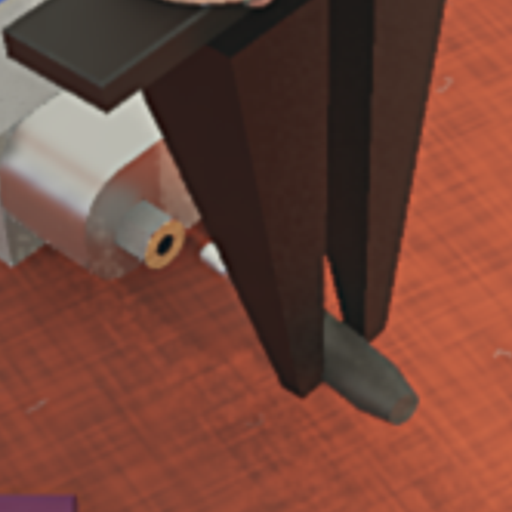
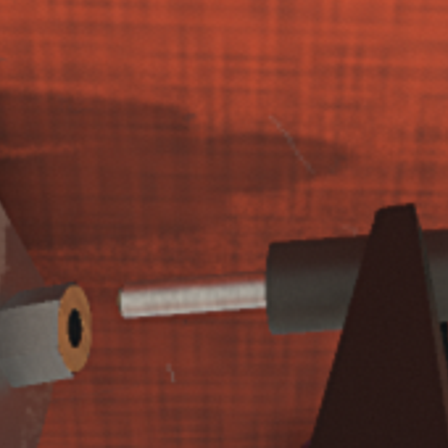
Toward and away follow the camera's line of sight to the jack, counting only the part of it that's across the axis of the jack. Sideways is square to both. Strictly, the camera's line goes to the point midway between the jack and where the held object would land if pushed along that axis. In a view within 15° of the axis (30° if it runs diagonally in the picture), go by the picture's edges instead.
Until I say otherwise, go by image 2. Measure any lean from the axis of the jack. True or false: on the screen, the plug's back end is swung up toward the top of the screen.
False
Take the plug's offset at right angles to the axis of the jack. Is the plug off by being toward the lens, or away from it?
Toward the lens, 2.8 mm.
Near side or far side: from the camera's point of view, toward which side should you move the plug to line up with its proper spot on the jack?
Far side
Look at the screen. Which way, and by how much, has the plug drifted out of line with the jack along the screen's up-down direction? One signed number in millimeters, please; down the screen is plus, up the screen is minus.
-2.2 mm
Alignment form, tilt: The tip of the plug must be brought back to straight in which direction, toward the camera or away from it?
The tip must be brought back 4.3° away from the camera.
